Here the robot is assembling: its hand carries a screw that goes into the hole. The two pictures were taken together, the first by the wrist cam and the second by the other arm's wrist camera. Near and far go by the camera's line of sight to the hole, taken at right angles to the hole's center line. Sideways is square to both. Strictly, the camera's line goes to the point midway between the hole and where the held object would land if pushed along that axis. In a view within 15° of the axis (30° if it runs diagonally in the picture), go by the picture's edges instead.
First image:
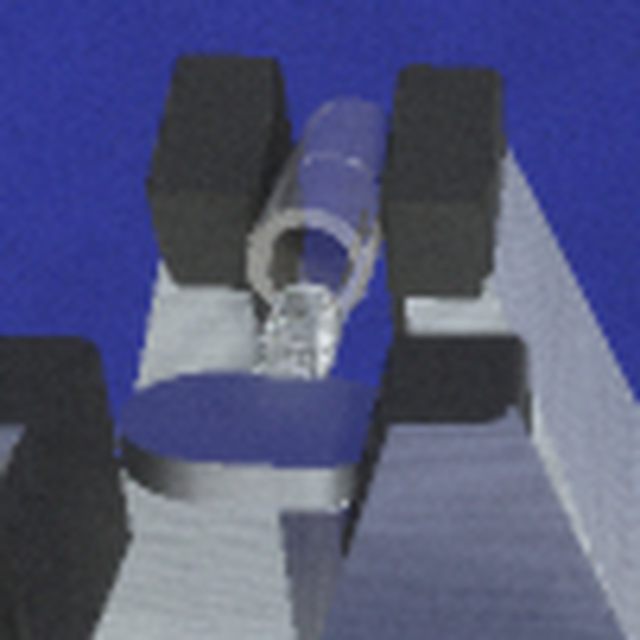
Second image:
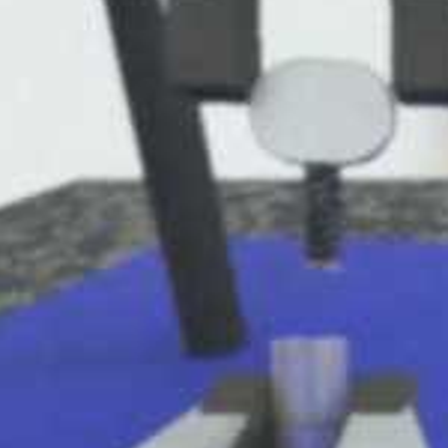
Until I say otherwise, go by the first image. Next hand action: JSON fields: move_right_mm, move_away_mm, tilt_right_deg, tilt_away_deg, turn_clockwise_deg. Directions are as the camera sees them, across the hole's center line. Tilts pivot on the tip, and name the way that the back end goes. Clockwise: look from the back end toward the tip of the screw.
{"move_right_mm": -1.3, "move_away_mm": 0.7, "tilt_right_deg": -1, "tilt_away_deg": 1, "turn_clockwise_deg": 0}
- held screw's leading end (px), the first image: (308, 314)
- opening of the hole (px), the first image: (307, 265)
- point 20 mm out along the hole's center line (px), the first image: (256, 393)
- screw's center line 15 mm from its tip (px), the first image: (274, 415)
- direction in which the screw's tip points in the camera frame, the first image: [-0.03, -0.43, 0.90]
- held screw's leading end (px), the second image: (322, 268)
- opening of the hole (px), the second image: (310, 340)
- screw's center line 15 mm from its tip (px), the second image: (322, 141)
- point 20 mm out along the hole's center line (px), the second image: (307, 171)
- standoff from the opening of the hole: 8.6 mm
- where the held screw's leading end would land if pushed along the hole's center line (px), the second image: (323, 340)
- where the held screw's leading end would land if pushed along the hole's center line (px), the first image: (328, 263)

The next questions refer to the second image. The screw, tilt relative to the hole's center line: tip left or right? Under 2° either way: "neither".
neither
